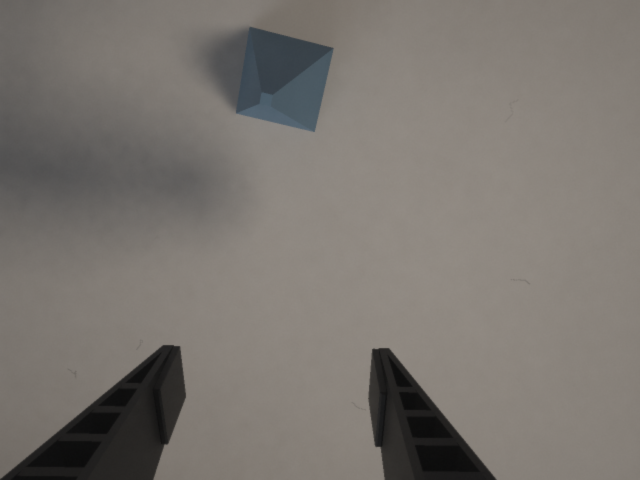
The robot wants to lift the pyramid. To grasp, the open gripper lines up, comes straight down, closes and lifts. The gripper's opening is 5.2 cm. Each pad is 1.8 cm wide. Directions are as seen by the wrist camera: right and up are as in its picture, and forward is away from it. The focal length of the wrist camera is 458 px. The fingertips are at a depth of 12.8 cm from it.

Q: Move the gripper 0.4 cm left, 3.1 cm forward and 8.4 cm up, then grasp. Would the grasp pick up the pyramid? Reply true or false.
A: true

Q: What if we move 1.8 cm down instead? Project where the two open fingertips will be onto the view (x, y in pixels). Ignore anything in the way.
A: [183, 436] and [369, 438]

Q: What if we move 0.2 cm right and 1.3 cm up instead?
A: [192, 323] and [378, 326]

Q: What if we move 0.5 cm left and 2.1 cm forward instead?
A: [189, 352] and [348, 354]

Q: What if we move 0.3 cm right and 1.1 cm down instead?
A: [195, 409] and [381, 411]

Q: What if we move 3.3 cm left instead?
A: [65, 371] and [251, 373]

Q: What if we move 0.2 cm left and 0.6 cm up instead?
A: [177, 350] and [363, 353]

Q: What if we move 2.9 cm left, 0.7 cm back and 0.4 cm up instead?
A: [67, 362] and [264, 365]
